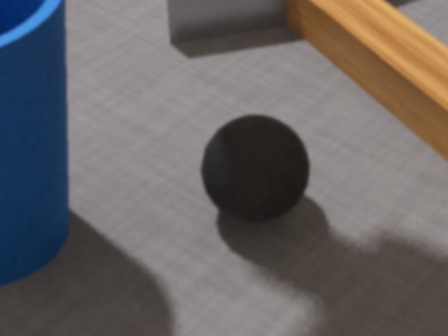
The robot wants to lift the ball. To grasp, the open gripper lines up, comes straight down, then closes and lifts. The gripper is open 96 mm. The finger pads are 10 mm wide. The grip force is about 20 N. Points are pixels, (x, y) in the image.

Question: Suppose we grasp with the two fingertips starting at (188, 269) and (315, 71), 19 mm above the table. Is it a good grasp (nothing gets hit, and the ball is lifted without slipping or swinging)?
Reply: Yes
